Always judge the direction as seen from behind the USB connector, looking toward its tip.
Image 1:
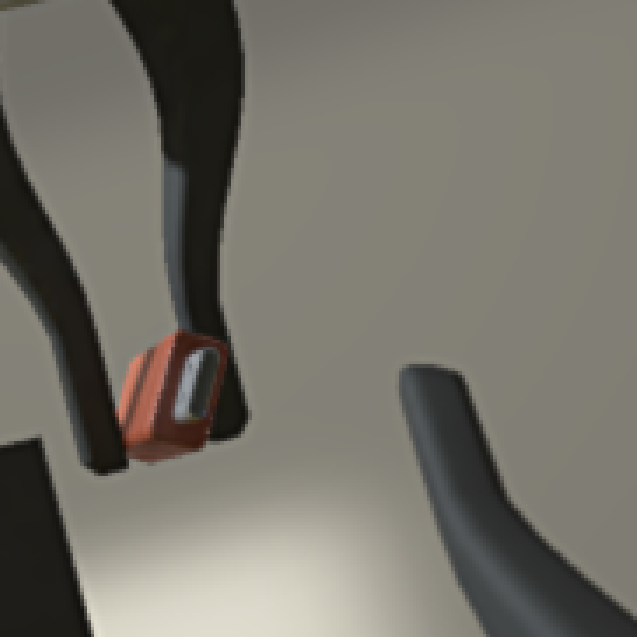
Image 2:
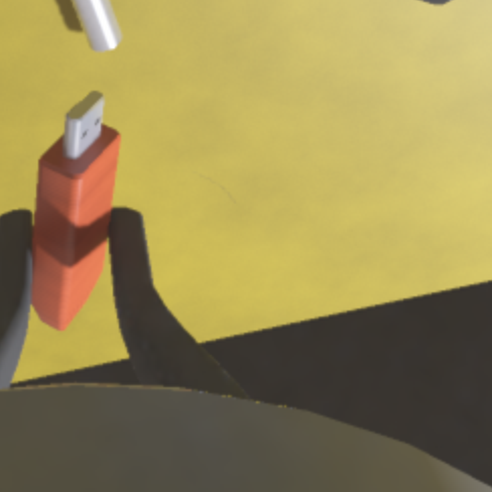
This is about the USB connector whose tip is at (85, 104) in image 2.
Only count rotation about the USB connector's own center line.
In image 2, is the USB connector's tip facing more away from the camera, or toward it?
toward
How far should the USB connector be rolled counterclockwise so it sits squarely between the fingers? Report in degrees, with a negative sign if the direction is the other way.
-32
